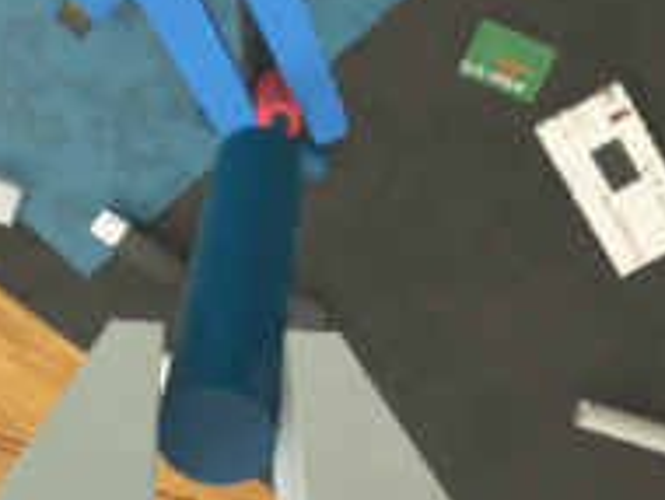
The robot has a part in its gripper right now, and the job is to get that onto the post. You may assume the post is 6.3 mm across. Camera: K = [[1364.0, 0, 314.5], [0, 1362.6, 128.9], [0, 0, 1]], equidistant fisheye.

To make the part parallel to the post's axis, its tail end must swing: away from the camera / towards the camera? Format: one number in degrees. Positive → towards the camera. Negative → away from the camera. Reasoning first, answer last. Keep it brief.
Leading end at [259, 164]
50 mm back along its center line: [221, 404]
If it were straight, that would be at [272, 350]
The difference has a component of 51.6 px away from the camera
At about 9.57 px/mm, that's 51.6 / 9.57 = 5.4 mm
Its tail end leans asin(5.4 / 50) = 6° that way, so its leading end points towards the camera
=> 6
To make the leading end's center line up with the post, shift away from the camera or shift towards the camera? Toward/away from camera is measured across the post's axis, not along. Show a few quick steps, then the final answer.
Leading end at [259, 164], post at [282, 145]
Gap along the axis ≈ 12.7 mm
Pushed straight on, it lands at [257, 132]
Its miss has a component of 15.3 px towards the camera
Scale that way ≈ 7.1 px/mm
Offset = 15.3 / 7.1 = 2.2 mm
=> away
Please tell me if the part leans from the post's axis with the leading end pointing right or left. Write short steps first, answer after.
Leading end at [259, 164]
50 mm back along its center line: [221, 404]
If it were straight, that would be at [272, 350]
The difference has a component of 58.0 px left
At about 10.95 px/mm, that's 58.0 / 10.95 = 5.3 mm
Its tail end leans asin(5.3 / 50) = 6° that way, so its leading end points right
=> right
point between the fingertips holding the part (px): [220, 389]
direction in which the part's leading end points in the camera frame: [0.04, -0.42, 0.91]
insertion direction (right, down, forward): [-0.06, -0.31, 0.95]
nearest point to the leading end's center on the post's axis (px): [286, 178]
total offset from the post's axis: 3.8 mm
